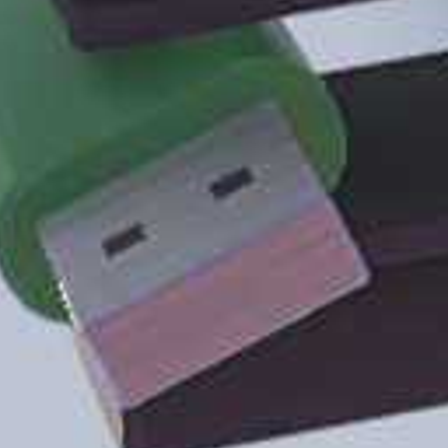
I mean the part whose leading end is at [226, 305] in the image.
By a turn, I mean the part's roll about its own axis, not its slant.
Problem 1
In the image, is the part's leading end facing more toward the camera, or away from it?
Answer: toward
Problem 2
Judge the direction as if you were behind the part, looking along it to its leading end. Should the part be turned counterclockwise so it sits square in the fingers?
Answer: yes
